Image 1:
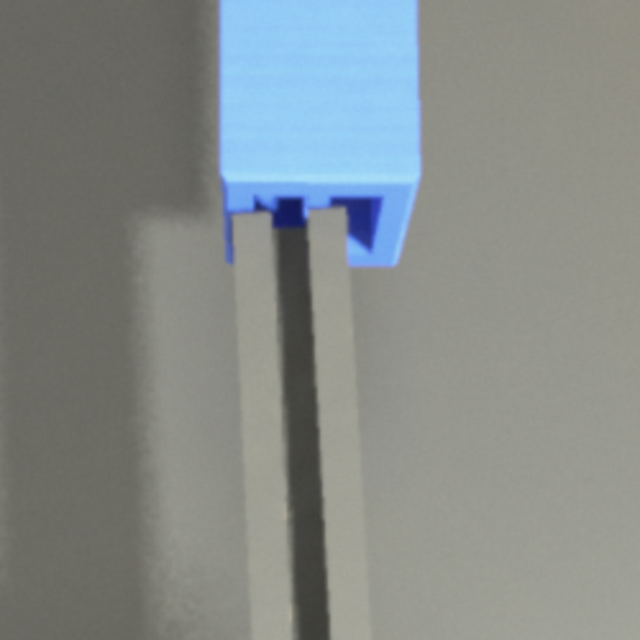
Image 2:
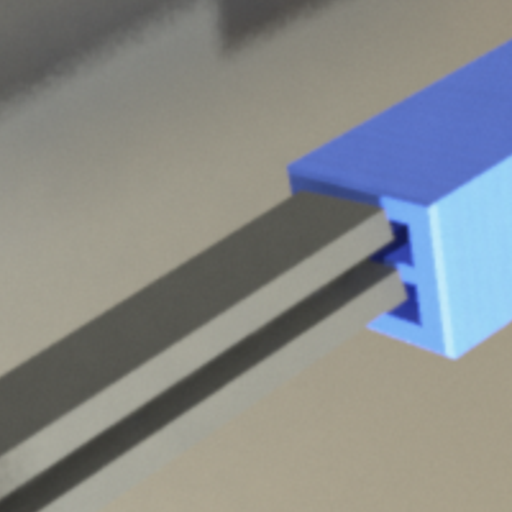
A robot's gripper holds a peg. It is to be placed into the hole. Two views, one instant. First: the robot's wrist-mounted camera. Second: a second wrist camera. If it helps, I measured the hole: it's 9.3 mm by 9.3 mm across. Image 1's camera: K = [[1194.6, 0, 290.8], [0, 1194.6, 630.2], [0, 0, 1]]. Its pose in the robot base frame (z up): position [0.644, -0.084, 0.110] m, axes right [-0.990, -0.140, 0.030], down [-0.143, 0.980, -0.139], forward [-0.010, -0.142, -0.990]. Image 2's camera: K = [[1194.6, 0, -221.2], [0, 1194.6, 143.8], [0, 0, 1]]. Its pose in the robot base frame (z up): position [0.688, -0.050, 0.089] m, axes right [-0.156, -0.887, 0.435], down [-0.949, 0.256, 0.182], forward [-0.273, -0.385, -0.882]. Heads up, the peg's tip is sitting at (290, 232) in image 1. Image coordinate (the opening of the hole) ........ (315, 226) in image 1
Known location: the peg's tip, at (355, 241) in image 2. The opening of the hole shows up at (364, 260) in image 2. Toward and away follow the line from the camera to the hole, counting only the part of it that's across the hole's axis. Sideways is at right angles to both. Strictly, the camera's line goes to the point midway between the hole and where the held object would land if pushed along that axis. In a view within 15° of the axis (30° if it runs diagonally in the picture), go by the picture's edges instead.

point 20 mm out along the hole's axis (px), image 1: (318, 487)
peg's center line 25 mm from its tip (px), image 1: (307, 562)
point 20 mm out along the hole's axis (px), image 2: (181, 373)
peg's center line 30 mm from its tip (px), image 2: (66, 429)
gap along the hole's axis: 0.4 mm
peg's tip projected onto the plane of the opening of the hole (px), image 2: (358, 239)
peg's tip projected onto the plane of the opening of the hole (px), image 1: (290, 228)
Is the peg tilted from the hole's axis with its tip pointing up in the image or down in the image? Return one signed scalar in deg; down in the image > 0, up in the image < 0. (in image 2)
-1.4
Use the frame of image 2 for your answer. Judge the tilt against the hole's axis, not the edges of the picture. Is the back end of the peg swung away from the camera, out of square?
Yes
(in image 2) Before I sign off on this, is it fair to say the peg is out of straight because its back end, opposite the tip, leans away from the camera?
Yes
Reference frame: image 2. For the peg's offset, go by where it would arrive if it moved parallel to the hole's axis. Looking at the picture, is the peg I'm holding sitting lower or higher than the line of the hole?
higher
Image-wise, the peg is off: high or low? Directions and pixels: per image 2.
High
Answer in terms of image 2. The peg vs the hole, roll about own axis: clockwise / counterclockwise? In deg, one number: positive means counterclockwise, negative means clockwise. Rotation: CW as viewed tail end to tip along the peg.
+3.5
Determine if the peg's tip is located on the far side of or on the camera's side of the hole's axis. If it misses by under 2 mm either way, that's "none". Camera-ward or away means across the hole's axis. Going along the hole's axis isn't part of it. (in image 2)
none
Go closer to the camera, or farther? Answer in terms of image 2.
Farther.
